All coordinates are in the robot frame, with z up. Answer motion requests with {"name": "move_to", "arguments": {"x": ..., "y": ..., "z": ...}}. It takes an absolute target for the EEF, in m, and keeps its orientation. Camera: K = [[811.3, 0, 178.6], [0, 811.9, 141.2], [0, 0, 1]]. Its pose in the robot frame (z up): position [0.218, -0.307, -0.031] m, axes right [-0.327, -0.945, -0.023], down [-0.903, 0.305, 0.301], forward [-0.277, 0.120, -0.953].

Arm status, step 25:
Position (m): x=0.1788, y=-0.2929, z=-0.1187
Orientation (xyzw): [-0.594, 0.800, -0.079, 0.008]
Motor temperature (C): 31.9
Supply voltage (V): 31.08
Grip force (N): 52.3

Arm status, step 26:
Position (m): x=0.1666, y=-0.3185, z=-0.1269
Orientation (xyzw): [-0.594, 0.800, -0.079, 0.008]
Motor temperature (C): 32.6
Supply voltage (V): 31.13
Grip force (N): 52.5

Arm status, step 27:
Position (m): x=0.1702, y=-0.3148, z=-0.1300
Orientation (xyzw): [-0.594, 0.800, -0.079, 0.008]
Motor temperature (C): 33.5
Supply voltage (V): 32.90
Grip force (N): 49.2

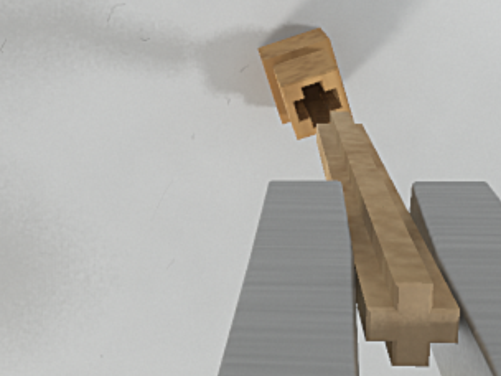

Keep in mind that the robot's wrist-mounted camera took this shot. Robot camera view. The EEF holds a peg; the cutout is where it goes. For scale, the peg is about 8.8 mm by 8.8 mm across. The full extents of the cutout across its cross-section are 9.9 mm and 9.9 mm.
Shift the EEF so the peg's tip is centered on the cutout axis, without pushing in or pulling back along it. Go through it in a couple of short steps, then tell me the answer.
Now at x=0.1702, y=-0.3148, z=-0.1300
Move by x=0.0000, y=0.0011, z=0.0000
x: 0.1702 + 0.0000 = 0.1702
y: -0.3148 + 0.0011 = -0.3137
z: -0.1300 + 0.0000 = -0.1300
Answer: {"name": "move_to", "arguments": {"x": 0.1702, "y": -0.3137, "z": -0.1300}}
